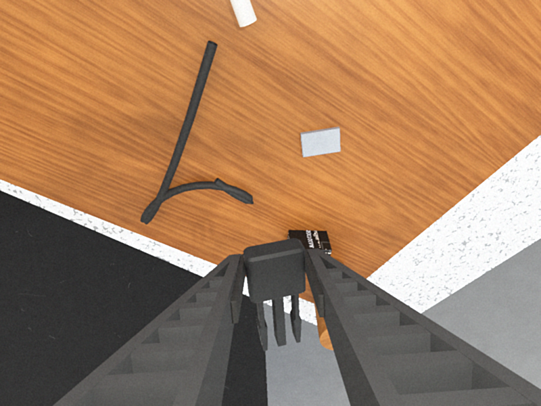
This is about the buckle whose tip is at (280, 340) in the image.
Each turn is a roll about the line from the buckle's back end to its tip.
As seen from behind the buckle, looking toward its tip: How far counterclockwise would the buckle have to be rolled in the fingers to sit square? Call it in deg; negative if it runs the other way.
-12
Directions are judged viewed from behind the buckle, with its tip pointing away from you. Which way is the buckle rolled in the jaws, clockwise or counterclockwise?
counterclockwise
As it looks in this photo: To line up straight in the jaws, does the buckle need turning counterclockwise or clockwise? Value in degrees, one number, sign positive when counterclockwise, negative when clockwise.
-12
